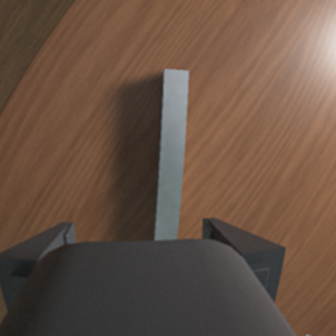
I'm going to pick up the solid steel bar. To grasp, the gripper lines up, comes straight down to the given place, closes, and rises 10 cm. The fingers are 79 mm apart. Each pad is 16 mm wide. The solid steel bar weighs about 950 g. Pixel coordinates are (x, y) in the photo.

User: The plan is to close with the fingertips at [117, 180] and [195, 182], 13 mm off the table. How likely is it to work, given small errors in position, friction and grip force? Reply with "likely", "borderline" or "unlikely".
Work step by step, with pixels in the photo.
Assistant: Way in: clear.
The fingers overlap it by 12 mm from their tips.
Width at the pads: 23 mm
Once gripped, the pads press on it head-on.
Weight: about 950 g
Center of mass: [168, 182], 1 mm horizontally from the middle of where it's gripped
The pads can hold that.
Answer: likely
